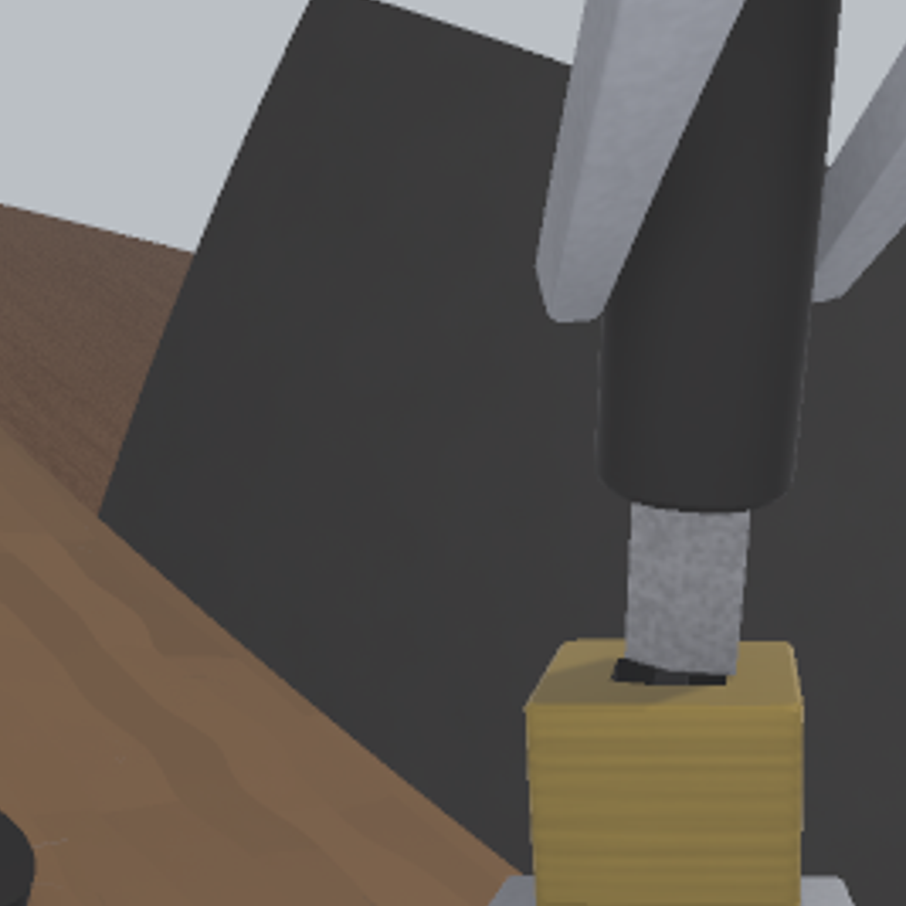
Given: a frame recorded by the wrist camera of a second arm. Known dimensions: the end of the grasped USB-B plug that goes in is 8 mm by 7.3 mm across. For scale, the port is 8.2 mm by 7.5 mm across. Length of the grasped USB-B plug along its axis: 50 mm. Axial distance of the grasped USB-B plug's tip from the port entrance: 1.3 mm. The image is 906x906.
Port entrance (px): (669, 669)
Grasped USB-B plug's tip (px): (682, 645)
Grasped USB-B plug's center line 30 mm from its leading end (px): (715, 195)
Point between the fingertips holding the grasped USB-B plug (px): (689, 288)
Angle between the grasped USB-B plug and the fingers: 44 degrees
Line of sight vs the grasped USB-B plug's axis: 62 degrees
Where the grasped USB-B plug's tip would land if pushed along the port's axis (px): (682, 663)
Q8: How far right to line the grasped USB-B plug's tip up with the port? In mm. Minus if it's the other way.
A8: -0.9
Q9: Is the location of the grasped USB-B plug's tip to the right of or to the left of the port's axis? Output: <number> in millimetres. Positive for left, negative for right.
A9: -0.9
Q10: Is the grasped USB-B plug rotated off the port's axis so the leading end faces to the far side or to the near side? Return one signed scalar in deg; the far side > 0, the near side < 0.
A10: 15
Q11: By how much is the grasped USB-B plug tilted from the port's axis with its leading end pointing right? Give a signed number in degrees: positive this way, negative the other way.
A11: -4
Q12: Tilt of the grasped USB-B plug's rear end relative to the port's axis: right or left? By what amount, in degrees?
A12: Right, 4 degrees
